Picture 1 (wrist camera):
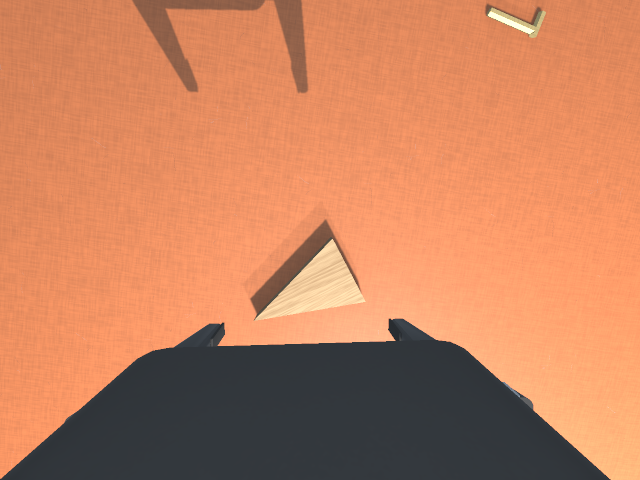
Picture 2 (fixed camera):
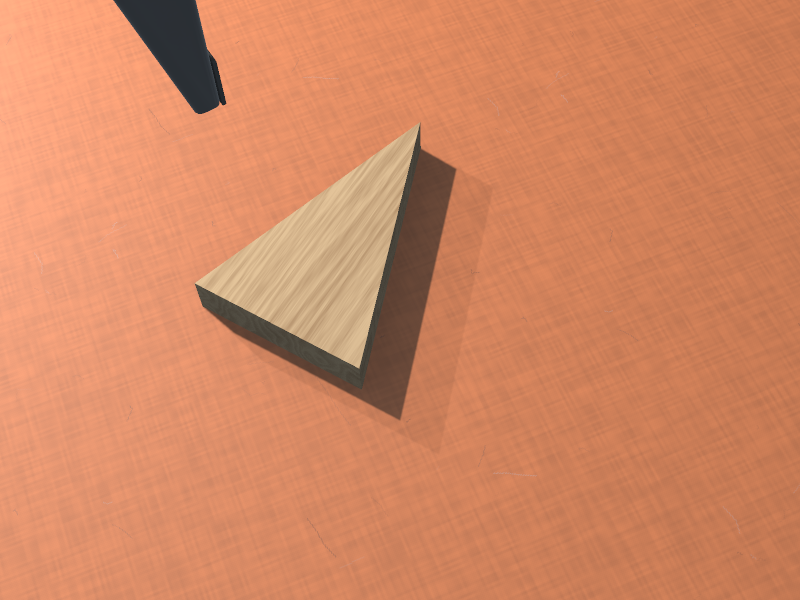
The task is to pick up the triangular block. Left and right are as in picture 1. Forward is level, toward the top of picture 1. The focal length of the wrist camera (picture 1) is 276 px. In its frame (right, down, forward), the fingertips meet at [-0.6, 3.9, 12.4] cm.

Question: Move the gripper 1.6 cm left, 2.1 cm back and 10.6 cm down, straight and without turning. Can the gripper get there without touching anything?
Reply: Yes.
